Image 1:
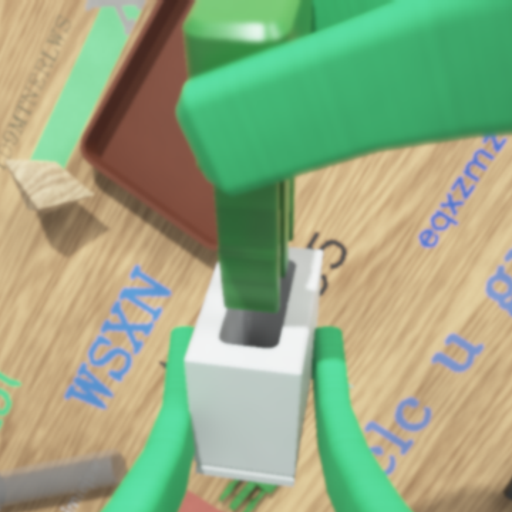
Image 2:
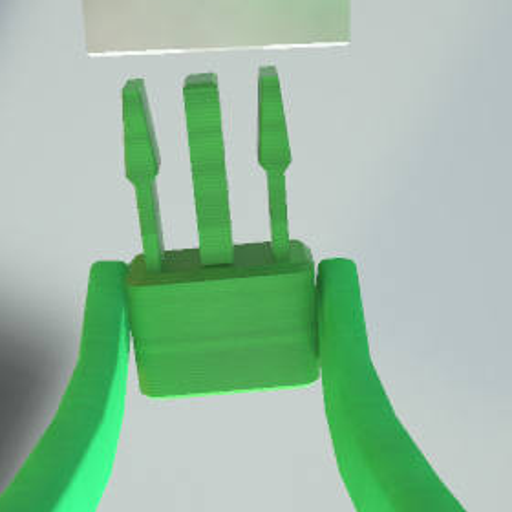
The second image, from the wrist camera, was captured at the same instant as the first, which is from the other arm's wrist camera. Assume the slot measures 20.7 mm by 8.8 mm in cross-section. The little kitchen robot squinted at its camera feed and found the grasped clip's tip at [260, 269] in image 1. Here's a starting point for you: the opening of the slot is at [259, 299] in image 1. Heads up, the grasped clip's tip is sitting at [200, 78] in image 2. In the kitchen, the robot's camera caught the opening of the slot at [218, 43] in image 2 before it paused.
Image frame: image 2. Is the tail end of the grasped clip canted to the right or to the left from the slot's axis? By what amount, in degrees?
Right, 3 degrees
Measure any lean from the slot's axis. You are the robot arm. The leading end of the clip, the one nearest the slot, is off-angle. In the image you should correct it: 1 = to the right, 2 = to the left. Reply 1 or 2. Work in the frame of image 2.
1
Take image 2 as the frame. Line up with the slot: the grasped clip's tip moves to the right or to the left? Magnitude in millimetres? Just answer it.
Right, 2.2 mm
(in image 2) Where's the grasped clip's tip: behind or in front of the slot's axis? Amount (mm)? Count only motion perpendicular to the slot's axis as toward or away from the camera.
Behind, 0.2 mm
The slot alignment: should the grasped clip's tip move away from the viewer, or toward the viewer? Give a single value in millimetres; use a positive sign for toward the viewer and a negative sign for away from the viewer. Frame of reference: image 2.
0.2
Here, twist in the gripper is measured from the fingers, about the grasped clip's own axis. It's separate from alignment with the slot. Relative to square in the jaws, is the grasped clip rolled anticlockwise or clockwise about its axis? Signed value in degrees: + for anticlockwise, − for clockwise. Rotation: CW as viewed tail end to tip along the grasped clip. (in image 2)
0
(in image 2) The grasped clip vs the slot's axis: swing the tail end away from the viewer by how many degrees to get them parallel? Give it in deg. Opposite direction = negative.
-1
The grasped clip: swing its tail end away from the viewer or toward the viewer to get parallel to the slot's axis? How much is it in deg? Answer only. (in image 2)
Toward, 1 degree
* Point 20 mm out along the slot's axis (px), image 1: [259, 177]
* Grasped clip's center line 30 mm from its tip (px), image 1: [254, 66]
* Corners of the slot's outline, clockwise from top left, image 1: [242, 254], [297, 260], [278, 350], [215, 343]
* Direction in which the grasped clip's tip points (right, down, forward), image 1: [0.03, 0.66, 0.75]
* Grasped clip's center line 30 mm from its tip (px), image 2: [223, 315]
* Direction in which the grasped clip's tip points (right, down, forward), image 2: [-0.09, -0.90, -0.42]
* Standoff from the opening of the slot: 3.8 mm
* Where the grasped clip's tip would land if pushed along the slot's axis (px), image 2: [198, 43]
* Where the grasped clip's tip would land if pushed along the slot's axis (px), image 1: [260, 289]
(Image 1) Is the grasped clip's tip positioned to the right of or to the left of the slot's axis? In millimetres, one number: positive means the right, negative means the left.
0.2
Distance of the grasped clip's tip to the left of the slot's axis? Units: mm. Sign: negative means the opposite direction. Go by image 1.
-0.2
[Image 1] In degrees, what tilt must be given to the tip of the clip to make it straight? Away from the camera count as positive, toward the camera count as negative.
-3°
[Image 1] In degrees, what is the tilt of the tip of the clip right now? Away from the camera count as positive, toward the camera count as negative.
+3°
